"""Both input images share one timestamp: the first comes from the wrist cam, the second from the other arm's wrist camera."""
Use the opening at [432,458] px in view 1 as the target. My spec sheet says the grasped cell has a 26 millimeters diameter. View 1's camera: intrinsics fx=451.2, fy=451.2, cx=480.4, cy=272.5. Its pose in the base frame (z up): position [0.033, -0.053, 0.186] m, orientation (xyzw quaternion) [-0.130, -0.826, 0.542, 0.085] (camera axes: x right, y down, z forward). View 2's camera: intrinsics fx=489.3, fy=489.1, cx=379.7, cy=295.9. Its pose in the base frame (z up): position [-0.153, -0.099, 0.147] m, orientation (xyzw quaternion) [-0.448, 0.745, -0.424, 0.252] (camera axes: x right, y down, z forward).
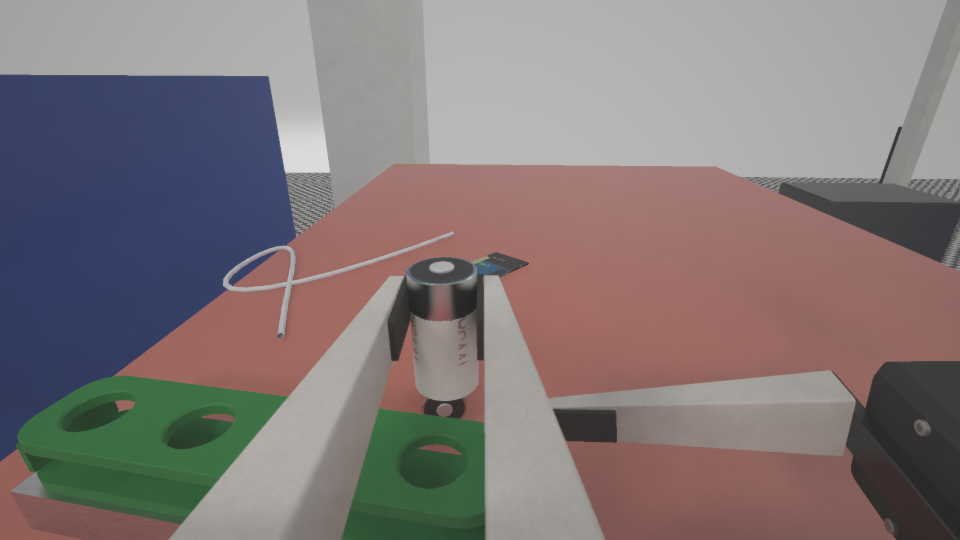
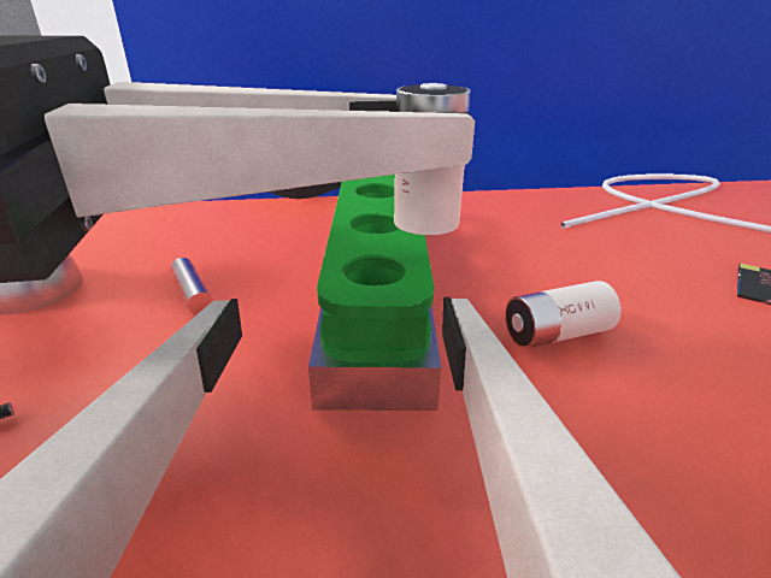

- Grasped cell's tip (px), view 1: (447, 380)
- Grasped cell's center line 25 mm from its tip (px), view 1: (444, 328)
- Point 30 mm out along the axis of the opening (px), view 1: (429, 396)
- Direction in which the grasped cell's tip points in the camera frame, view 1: [0.01, 0.92, 0.40]
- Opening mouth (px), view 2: (374, 269)
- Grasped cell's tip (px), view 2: (426, 223)
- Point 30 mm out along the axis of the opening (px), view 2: (374, 201)
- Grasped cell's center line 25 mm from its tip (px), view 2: (429, 160)
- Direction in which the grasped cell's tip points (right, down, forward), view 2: [0.00, 0.86, 0.51]
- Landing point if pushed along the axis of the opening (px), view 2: (423, 270)
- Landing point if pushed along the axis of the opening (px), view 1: (448, 422)
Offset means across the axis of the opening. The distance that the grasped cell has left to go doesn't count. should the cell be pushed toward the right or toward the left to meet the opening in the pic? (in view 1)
toward the left
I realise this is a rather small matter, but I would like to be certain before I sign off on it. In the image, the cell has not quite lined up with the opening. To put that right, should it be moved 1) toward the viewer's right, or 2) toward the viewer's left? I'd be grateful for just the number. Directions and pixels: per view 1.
2
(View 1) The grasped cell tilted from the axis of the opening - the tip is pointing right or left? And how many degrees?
1° right
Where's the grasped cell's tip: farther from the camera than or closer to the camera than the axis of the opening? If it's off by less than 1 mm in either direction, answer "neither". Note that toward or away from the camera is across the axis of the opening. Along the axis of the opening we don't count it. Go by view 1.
Farther
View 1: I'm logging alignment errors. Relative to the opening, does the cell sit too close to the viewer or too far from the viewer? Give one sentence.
It sits too far from the viewer.
